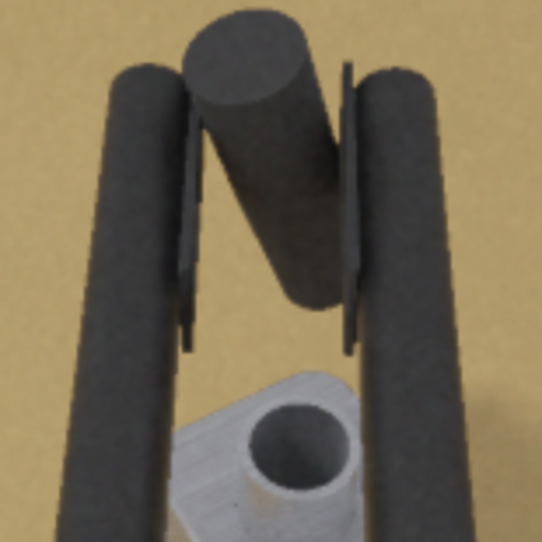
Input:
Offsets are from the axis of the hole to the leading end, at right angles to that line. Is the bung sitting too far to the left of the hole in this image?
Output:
No
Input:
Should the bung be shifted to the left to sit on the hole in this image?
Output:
Yes
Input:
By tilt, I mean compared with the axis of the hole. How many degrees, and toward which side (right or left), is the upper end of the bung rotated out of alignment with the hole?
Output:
14.4° to the left
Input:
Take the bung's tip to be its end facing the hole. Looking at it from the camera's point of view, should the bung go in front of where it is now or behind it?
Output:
front
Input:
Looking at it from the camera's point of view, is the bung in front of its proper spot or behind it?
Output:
behind
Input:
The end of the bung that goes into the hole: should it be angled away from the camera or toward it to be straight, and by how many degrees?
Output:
Toward the camera, 3.7°
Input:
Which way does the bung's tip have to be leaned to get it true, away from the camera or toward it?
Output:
Toward
